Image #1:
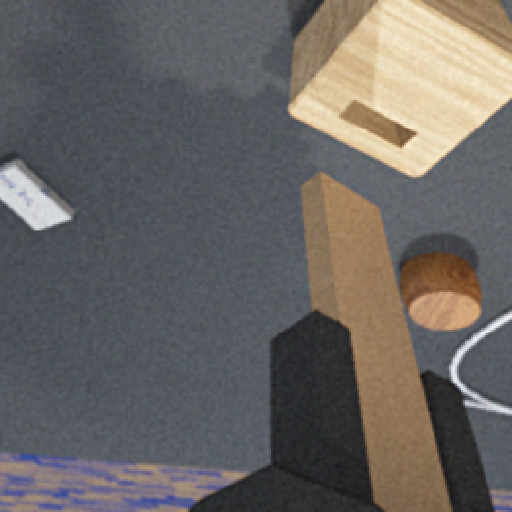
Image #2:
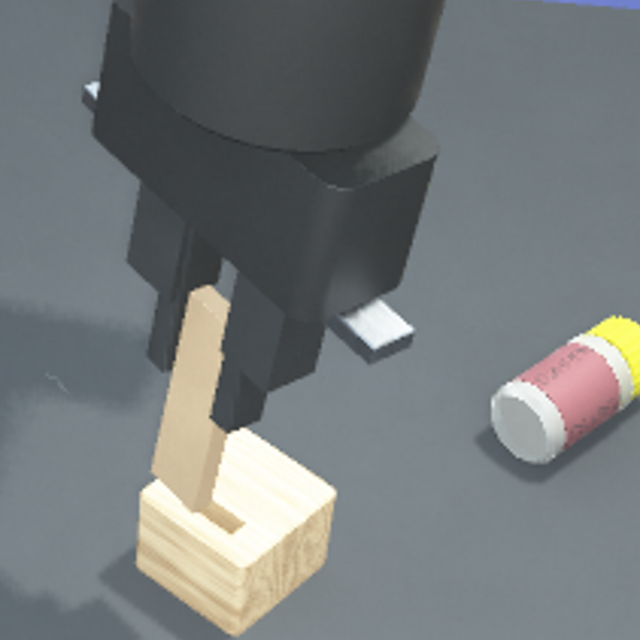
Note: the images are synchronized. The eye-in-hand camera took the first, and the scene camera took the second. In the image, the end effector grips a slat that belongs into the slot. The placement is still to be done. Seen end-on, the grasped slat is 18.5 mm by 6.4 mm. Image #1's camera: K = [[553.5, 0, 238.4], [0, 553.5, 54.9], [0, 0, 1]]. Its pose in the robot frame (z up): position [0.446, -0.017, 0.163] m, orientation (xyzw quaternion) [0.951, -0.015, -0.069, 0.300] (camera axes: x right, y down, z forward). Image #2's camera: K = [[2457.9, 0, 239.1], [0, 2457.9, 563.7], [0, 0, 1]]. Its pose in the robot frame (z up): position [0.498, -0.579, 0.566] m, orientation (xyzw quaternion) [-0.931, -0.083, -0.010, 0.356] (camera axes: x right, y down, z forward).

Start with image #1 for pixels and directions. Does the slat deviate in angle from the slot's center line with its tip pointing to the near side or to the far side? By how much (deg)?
Far side, 2 deg

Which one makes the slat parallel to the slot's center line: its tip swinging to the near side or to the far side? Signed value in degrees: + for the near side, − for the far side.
2

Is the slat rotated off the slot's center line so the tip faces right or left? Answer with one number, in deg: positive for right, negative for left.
-6

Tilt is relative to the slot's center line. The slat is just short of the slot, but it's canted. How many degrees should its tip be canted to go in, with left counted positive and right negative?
-6°

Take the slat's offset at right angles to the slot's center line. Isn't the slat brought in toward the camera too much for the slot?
No

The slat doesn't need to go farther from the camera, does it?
No, it doesn't.

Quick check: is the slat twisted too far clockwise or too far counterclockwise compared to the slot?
clockwise

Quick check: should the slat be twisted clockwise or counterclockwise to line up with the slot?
counterclockwise

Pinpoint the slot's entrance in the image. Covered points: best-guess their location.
[378, 124]

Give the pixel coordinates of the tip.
[340, 196]

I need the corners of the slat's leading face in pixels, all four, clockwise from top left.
[300, 186], [319, 170], [378, 207], [359, 221]

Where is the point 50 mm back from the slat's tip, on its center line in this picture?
[380, 438]

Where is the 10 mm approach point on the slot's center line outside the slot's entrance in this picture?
[381, 154]

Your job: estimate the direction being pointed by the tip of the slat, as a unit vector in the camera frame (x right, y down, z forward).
[0.03, -0.53, 0.85]

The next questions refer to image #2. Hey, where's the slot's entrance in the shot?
[214, 512]

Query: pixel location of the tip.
[180, 489]

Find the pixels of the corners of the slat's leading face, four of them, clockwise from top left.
[150, 472], [168, 464], [210, 506], [192, 514]

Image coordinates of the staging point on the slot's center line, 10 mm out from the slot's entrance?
[216, 487]

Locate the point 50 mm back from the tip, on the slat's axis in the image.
[211, 354]

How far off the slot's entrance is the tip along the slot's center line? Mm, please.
15.8 mm

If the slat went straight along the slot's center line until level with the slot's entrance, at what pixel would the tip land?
[176, 528]

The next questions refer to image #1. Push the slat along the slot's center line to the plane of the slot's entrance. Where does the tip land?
[338, 148]

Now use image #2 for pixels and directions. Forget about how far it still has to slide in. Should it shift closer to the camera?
No

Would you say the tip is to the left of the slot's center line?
Yes

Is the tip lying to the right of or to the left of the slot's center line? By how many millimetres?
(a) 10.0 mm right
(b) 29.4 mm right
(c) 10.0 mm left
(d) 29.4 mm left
c

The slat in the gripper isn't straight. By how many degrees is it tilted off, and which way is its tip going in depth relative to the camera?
2°, tip toward the camera
